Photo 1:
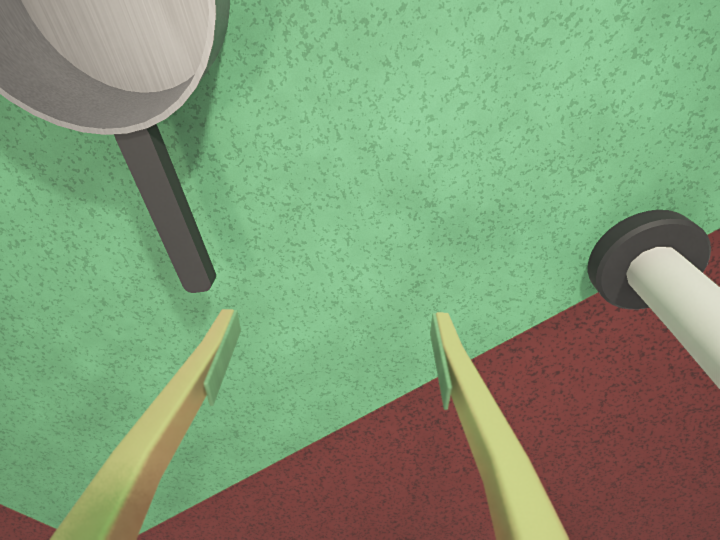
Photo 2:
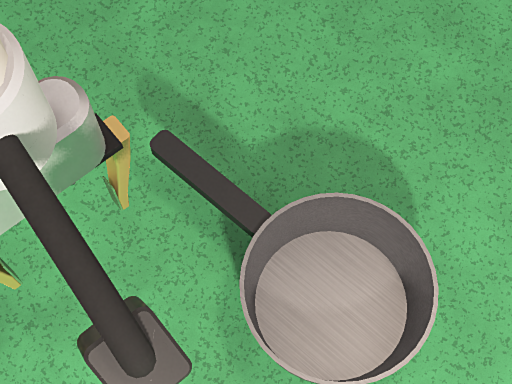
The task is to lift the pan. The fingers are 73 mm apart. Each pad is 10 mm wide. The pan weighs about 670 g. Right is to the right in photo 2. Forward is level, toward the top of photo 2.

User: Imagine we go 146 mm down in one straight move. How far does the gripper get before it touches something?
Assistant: All the way
